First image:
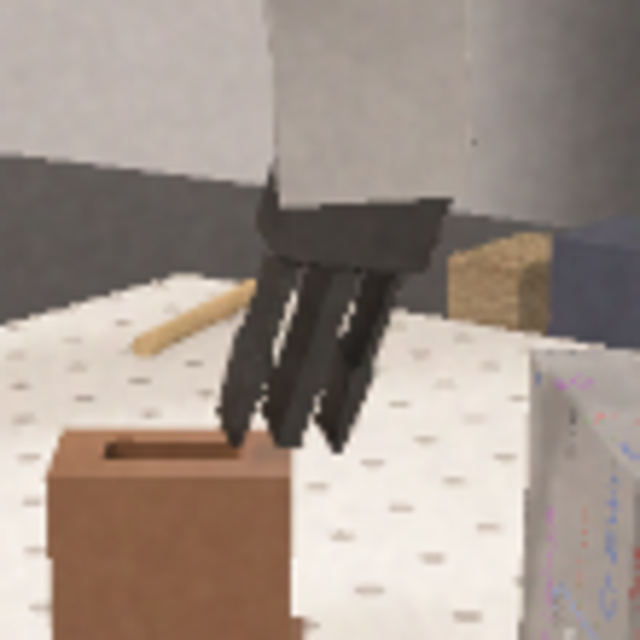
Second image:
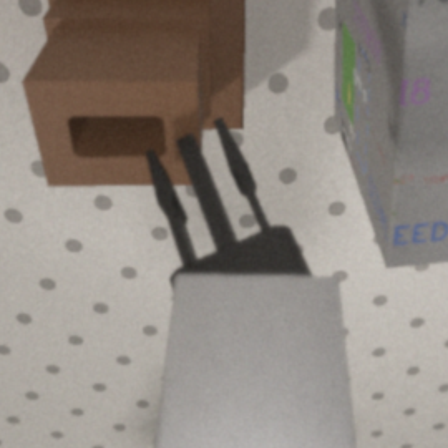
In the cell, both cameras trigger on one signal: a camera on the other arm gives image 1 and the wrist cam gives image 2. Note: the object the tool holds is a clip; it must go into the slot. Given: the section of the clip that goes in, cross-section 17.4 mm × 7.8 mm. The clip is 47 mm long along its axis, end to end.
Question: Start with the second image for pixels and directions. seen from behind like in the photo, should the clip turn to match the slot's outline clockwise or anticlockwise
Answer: clockwise
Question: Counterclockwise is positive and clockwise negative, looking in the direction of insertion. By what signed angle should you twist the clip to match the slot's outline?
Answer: -20°
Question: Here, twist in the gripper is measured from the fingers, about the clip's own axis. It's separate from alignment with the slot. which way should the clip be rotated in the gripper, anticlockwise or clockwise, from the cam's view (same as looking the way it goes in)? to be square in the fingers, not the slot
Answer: clockwise
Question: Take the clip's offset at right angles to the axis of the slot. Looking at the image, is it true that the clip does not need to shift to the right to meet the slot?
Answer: Yes
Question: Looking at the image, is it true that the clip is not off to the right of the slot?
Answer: No
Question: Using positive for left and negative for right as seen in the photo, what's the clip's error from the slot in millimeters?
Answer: -13.6 mm
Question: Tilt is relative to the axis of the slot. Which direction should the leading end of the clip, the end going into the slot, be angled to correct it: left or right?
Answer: right
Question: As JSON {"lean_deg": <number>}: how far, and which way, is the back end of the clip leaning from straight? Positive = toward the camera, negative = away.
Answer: {"lean_deg": -11}
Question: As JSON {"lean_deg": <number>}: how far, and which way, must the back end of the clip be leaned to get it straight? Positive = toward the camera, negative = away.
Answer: {"lean_deg": 11}
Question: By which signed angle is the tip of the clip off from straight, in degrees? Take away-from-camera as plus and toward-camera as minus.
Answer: -11°
